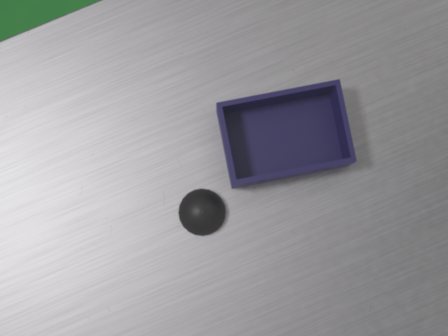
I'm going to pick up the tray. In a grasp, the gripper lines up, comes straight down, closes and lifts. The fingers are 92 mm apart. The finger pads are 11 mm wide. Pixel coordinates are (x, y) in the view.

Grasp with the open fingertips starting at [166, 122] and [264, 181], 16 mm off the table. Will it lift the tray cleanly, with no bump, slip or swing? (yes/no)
no
